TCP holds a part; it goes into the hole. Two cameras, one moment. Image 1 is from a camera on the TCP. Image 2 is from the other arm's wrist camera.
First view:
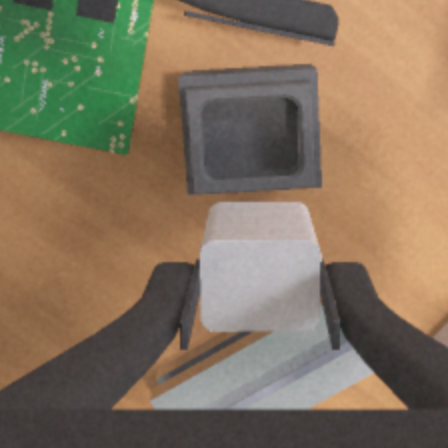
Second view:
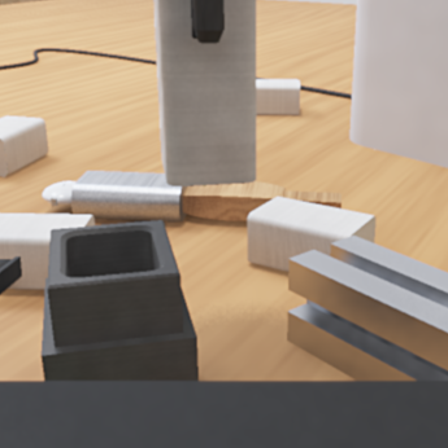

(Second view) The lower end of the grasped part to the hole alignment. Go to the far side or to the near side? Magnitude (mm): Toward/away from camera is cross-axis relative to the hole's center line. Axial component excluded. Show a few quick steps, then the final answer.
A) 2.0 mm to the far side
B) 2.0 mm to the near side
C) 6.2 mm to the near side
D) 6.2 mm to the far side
Tip at (207, 168), hole at (111, 249)
Gap along the axis ≈ 13.2 mm
Pushed straight in, it lands at (208, 239)
Its miss has a component of 4.5 px to the far side
Scale that way ≈ 2.26 px/mm
Offset = 4.5 / 2.26 = 2.0 mm
Answer: B
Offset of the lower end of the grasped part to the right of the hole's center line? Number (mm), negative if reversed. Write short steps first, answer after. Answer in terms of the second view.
Tip at (207, 168), hole at (111, 249)
Gap along the axis ≈ 13.2 mm
Pushed straight in, it lands at (208, 239)
Its miss has a component of 98.2 px right
Scale that way ≈ 5.82 px/mm
Offset = 98.2 / 5.82 = 16.9 mm
Answer: 16.9
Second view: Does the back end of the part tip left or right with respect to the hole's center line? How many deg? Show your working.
Tip at (207, 168)
20 mm back along its center line: (203, 47)
If it were straight, that would be at (204, 47)
The difference has a component of 0.0 px left
At about 6.31 px/mm, that's 0.0 / 6.31 = 0.0 mm
Its back end leans asin(0.0 / 20) = 0° that way
Answer: 0°
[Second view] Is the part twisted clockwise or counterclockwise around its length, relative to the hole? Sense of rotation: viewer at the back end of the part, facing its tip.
clockwise
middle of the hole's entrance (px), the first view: (251, 139)
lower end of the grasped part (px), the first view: (258, 240)
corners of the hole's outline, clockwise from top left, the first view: (199, 103), (297, 97), (301, 175), (205, 181)
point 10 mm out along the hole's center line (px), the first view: (250, 147)
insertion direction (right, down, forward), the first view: [0.00, -0.25, 0.97]
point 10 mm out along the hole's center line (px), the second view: (106, 194)
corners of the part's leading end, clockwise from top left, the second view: (160, 155), (241, 151), (258, 182), (167, 187)
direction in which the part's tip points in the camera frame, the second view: [-0.01, 0.92, 0.40]
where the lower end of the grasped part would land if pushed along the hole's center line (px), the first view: (258, 224)
